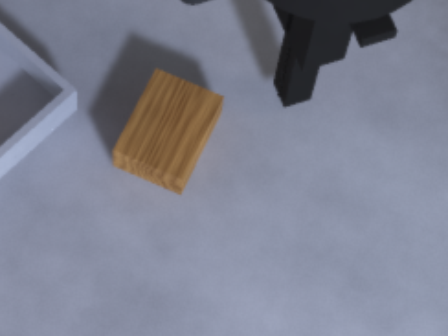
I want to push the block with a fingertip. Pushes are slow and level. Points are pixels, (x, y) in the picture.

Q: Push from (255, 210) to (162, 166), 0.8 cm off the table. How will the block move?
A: It slides, and turns clockwise by about 35° (seen from above).
